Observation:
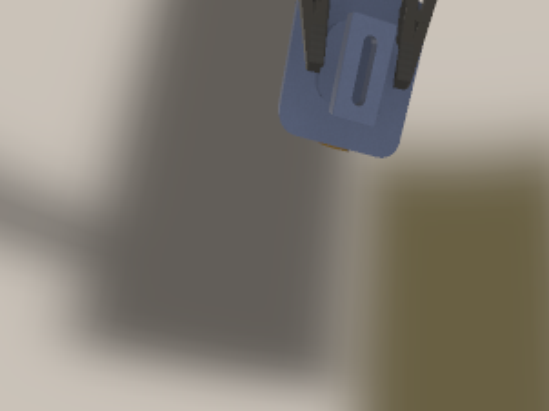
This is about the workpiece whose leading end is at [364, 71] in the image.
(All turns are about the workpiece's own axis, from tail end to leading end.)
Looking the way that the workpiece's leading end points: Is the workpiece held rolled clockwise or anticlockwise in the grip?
Anticlockwise
